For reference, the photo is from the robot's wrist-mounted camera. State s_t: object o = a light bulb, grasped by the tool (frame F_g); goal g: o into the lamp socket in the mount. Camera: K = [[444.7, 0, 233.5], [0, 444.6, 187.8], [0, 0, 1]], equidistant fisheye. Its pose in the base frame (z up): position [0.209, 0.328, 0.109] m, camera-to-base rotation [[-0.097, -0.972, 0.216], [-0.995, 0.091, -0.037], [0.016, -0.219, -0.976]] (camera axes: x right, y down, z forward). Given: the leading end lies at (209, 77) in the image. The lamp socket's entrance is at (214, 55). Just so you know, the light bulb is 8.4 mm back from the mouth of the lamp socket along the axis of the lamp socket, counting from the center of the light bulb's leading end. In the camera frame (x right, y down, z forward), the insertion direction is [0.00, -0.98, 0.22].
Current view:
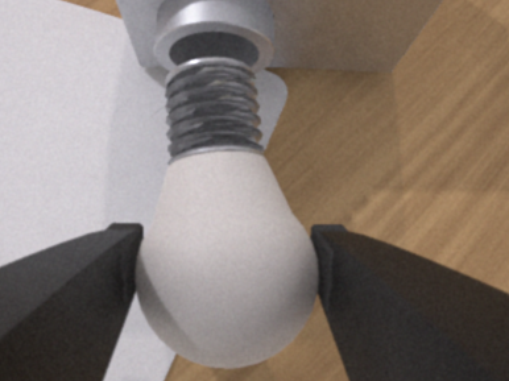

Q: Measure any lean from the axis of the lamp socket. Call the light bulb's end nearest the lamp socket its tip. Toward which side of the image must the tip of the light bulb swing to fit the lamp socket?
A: Right
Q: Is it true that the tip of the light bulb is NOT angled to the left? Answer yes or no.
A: no
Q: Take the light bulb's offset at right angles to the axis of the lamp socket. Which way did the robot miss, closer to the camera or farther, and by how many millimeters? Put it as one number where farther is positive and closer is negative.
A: -2 mm
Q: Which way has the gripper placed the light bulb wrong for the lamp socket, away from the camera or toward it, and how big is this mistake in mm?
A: Toward the camera, 2 mm.
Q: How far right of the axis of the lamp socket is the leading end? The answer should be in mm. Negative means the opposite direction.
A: -1
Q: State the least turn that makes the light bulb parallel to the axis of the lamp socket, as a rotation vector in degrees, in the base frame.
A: [0, 0, -5]
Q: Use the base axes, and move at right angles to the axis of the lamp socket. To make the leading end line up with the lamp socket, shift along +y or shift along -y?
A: -y
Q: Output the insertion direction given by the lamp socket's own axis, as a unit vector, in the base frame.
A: [0.99, -0.10, 0.00]
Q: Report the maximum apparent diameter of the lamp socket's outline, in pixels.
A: 90 px
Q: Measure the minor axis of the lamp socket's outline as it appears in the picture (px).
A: 44 px
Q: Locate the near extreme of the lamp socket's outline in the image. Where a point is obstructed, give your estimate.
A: (214, 31)
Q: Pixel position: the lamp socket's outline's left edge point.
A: (169, 54)
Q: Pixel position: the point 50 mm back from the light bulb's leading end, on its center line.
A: (225, 258)
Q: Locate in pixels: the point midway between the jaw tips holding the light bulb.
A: (226, 250)
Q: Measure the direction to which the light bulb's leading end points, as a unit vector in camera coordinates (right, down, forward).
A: [-0.09, -0.97, 0.21]
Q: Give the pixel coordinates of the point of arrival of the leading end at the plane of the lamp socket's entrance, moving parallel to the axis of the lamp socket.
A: (210, 51)
